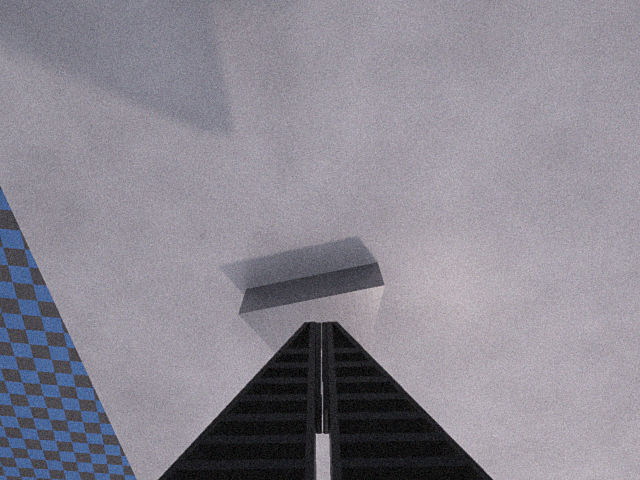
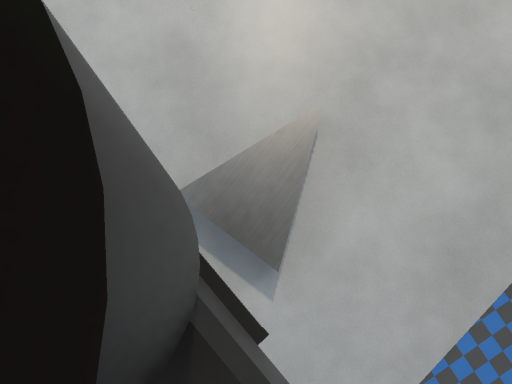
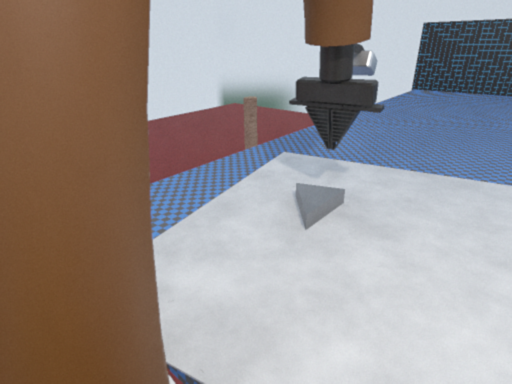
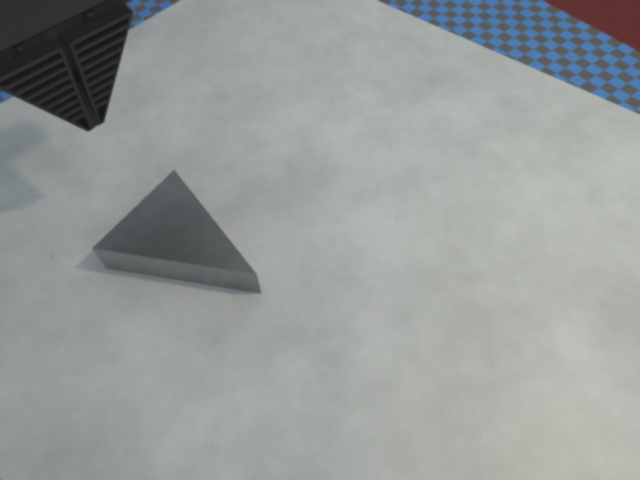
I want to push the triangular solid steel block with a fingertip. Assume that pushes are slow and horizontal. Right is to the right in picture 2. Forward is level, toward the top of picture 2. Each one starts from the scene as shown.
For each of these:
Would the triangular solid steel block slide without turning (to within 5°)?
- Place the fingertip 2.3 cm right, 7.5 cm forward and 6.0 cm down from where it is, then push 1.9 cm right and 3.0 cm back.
No.
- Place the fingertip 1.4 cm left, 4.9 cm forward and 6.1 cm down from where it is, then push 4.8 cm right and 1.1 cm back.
No.
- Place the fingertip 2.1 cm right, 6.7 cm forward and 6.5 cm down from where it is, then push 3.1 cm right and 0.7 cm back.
No.
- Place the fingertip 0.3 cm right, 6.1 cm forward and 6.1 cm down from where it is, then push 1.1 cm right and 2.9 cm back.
No.
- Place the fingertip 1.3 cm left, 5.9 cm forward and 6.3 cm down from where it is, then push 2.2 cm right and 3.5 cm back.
No.
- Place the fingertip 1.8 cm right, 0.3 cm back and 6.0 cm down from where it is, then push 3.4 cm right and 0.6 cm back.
No.
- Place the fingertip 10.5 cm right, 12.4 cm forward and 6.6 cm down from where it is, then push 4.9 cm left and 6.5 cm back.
Yes.
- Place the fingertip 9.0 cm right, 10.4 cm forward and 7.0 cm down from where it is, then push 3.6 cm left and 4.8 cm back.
Yes.
